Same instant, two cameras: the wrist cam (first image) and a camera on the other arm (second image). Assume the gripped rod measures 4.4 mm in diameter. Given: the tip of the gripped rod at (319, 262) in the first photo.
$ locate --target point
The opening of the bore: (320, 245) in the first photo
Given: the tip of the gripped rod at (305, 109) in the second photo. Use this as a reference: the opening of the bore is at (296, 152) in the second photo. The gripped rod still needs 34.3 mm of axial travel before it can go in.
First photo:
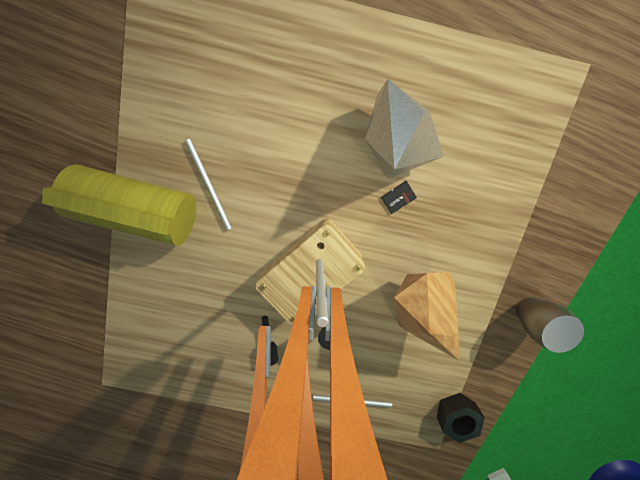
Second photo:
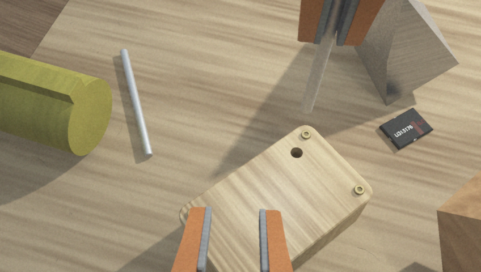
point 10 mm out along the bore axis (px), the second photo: (299, 141)
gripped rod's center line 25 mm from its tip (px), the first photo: (320, 278)
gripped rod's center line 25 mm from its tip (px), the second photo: (318, 66)
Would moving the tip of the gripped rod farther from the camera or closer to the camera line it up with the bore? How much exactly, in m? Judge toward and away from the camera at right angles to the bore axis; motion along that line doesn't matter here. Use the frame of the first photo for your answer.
0.0003 m closer
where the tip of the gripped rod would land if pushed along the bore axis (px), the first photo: (320, 246)
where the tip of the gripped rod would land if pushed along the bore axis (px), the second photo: (296, 153)
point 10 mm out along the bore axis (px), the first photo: (320, 250)
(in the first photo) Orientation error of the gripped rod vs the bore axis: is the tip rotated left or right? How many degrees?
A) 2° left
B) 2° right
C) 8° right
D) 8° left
A
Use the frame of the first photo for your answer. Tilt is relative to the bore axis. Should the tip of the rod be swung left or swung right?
It should be swung right.
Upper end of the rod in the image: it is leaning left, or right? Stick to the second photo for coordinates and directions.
right
